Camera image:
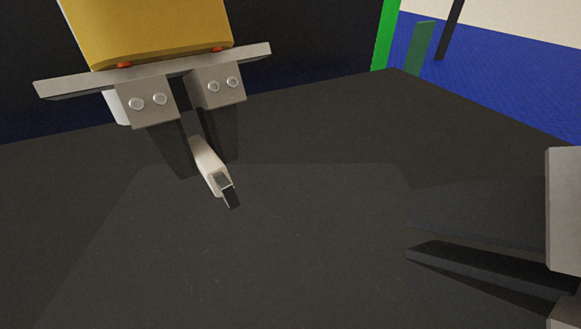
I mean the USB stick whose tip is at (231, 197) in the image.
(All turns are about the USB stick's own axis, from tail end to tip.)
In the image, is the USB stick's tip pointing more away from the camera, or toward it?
Toward

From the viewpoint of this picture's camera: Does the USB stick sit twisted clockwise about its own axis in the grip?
No
